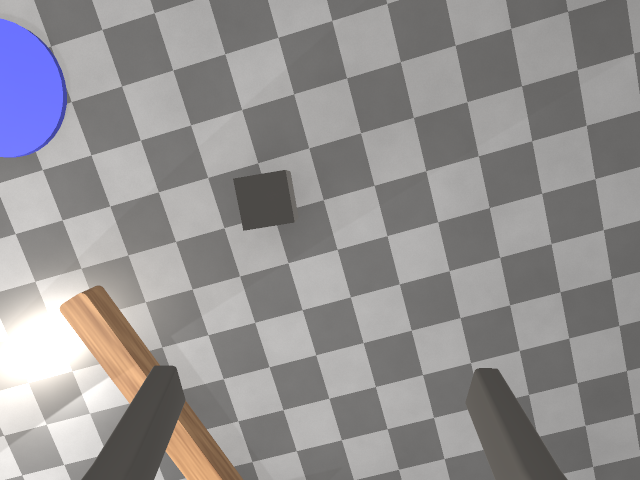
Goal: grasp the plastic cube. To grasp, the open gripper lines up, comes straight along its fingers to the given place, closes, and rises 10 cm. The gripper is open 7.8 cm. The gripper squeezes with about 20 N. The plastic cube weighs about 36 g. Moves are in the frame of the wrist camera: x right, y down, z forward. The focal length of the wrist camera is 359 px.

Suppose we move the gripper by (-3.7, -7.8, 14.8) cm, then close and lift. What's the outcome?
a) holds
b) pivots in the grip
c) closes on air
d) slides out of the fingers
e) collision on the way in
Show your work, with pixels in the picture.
Open fingertips: (210, 183) and (324, 183)
Their height above the table: 1.9 cm
Way in: clear.
The fingers overlap it by 1.9 cm from their tips.
Width at the pads: 3.6 cm
Once gripped, the pads press on it about 5° from head-on.
Weight: about 36 g
Center of mass: (268, 199)
The pads can hold that.
Answer: a
